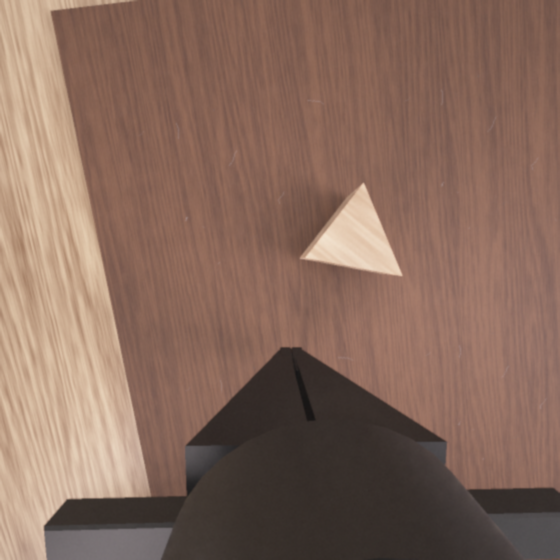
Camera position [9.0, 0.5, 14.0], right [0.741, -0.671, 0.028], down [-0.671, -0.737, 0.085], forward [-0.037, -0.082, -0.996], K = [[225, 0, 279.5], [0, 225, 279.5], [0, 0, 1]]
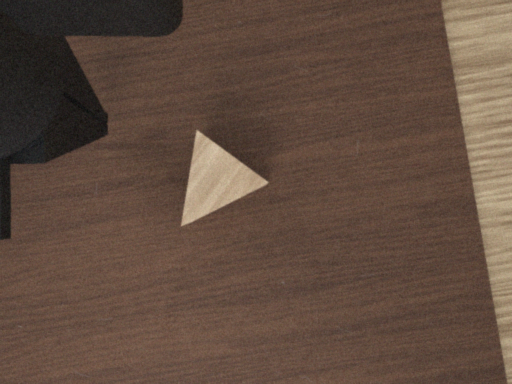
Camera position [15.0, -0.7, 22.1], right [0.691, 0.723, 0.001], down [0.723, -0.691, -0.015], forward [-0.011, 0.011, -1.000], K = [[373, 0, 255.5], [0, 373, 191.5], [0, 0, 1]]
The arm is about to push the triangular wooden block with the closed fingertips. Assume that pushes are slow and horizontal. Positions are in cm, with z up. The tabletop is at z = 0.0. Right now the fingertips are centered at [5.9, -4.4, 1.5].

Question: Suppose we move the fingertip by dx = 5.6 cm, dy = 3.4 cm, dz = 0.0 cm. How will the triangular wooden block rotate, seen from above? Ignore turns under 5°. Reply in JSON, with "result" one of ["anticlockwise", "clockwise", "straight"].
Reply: {"result": "clockwise"}

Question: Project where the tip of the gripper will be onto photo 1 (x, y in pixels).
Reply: [325, 250]

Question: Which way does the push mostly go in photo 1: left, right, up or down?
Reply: up

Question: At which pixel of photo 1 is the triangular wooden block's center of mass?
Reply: [349, 241]

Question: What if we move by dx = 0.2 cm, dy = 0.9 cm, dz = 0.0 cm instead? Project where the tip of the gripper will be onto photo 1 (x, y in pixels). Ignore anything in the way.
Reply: [283, 347]

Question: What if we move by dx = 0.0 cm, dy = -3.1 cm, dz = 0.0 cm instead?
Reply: [326, 398]
